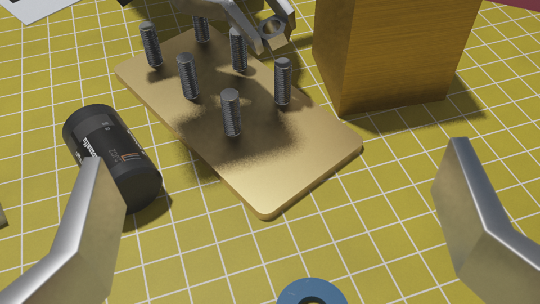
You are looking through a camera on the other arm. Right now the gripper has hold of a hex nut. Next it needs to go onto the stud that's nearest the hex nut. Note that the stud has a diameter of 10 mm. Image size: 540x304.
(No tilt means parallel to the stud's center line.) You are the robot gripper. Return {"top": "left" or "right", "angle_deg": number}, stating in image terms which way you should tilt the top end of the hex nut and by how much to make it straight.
{"top": "right", "angle_deg": 20}
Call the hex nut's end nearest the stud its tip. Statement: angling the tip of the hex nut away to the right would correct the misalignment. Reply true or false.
false
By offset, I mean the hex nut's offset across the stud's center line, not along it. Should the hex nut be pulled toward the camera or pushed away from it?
pulled
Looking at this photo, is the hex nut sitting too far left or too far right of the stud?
It's sitting too far left.
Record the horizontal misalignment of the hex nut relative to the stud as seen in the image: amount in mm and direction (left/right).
3.6 mm left
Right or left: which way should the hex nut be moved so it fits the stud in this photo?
right
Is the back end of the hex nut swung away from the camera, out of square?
No
